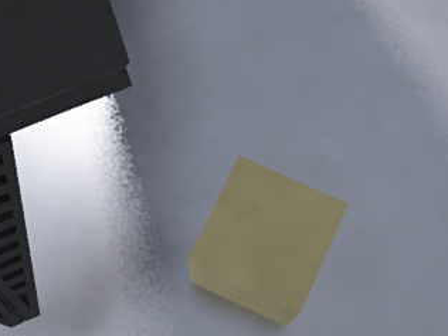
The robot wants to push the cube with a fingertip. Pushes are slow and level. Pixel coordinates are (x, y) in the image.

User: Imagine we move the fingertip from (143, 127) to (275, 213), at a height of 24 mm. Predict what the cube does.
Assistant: It slides, and turns clockwise by about 35° (seen from above).
